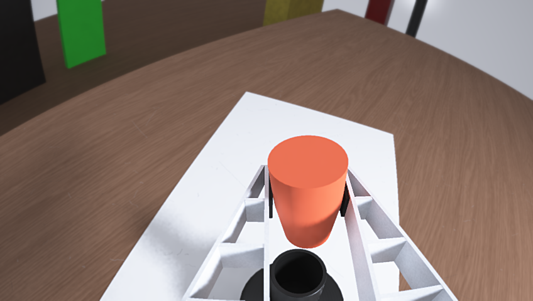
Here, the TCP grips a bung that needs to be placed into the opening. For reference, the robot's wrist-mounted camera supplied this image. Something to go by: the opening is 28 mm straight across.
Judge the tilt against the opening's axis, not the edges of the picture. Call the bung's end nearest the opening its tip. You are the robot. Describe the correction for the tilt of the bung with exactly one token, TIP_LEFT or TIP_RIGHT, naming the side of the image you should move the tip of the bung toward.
TIP_LEFT
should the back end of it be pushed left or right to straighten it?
right
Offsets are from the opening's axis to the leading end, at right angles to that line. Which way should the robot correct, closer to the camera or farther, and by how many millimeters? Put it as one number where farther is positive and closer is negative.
+1.5 mm
